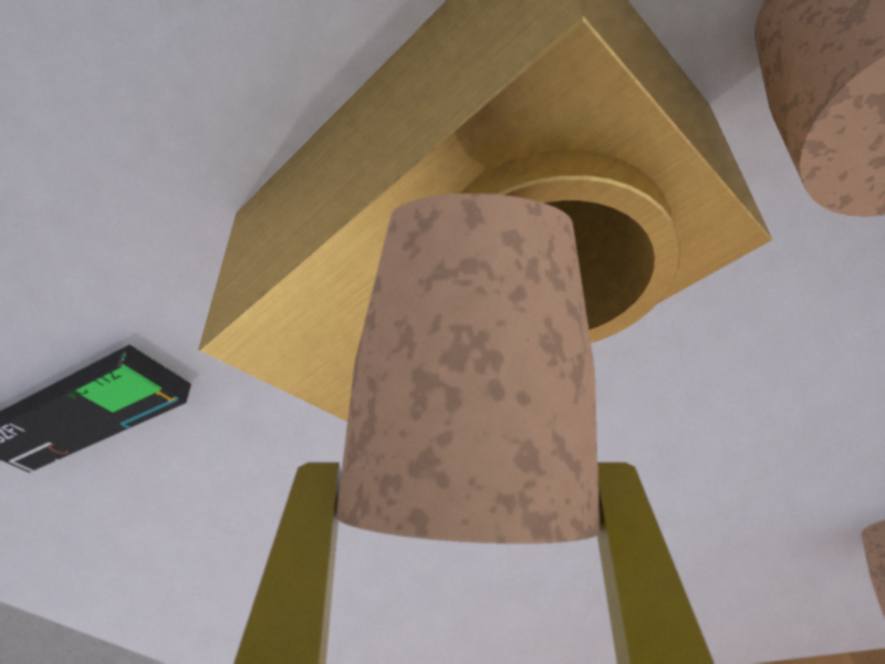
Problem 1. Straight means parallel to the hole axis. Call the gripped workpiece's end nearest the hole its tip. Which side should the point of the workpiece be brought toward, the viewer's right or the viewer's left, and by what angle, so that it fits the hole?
The viewer's left, 9°
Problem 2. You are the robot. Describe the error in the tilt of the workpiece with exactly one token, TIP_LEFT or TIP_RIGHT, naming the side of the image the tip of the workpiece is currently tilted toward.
TIP_RIGHT
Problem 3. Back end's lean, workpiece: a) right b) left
b
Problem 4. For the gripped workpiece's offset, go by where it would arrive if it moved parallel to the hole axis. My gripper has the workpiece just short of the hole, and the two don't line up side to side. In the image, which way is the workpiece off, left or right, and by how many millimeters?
Left, 10 mm
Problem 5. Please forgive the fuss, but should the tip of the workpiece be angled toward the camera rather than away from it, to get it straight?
No
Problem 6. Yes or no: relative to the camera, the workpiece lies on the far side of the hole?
No
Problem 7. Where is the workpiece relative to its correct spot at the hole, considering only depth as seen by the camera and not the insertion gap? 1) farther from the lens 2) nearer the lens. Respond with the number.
2
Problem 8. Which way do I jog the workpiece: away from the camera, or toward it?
away
